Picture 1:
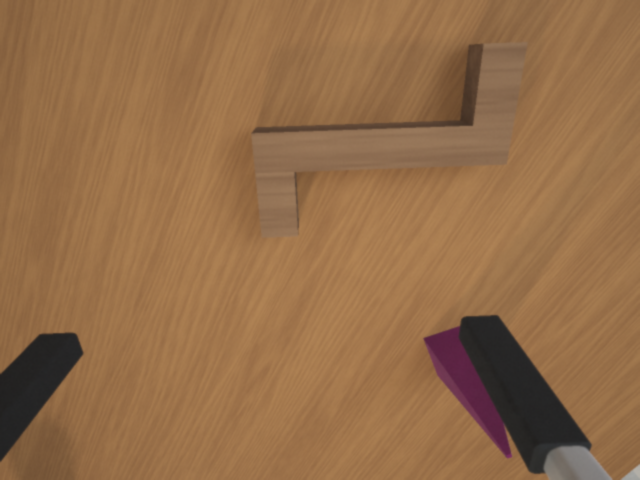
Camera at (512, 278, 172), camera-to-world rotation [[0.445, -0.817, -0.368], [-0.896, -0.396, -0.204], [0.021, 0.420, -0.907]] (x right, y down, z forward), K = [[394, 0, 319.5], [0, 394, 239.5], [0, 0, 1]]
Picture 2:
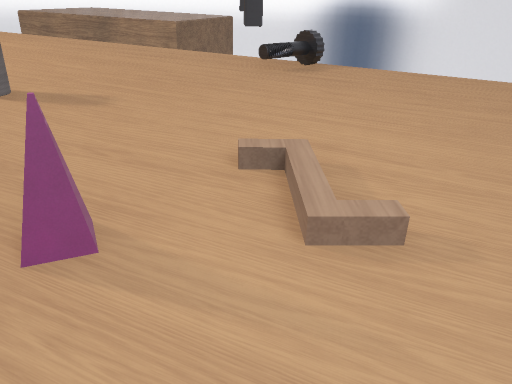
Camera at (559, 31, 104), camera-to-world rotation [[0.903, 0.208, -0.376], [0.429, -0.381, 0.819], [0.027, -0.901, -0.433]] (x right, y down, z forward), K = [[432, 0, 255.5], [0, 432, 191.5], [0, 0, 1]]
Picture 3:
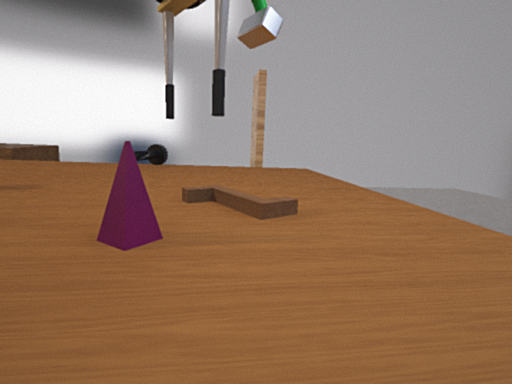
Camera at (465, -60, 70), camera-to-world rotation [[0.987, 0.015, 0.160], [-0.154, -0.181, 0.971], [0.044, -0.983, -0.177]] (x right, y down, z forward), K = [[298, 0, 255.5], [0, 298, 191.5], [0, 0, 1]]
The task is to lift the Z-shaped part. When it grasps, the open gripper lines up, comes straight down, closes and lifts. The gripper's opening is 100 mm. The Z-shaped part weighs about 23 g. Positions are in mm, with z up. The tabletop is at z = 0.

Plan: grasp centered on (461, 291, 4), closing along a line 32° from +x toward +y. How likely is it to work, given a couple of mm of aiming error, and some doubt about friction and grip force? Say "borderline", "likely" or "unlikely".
unlikely
